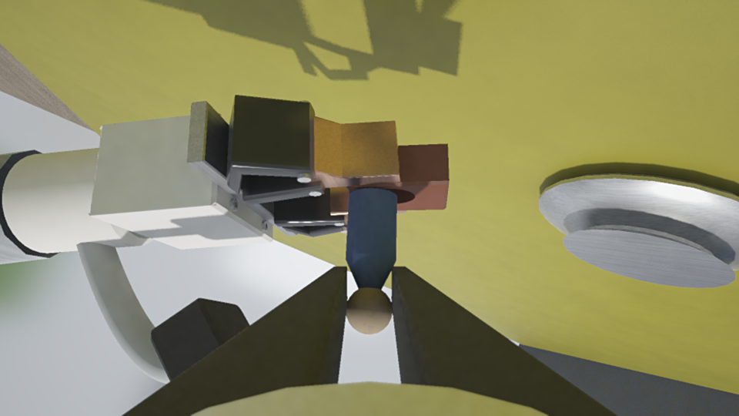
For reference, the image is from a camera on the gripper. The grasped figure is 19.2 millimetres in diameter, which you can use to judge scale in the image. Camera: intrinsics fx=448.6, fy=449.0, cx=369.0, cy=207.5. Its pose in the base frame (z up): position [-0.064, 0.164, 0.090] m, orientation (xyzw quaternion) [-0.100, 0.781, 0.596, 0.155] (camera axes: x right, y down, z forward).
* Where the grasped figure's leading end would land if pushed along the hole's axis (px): [373, 193]
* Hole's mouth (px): [389, 196]
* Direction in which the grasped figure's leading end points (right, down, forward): [0.03, -0.95, 0.31]

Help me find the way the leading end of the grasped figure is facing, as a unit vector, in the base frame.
[0.33, 0.04, -0.94]
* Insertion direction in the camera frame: [0.02, -0.96, 0.28]
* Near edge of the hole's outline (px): [390, 188]
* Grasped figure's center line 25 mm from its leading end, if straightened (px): [372, 258]

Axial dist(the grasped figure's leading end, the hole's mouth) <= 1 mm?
Yes

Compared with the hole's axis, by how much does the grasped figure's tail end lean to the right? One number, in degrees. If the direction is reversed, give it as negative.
-1.0

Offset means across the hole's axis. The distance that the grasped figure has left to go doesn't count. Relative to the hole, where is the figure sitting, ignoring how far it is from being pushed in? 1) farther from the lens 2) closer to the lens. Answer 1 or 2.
2

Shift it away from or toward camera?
Away
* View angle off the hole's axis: 72.2°

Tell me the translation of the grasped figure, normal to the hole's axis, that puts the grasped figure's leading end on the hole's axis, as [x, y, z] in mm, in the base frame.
[-6.2, 3.9, -2.3]

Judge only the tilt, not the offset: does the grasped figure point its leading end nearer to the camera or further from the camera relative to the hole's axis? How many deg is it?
1.7° further
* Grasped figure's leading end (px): [373, 195]
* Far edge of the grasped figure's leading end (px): [373, 203]
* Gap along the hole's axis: 0.9 mm

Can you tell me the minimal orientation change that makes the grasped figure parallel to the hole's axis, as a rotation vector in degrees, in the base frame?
[-2, -1, -1]
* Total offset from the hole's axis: 7.7 mm
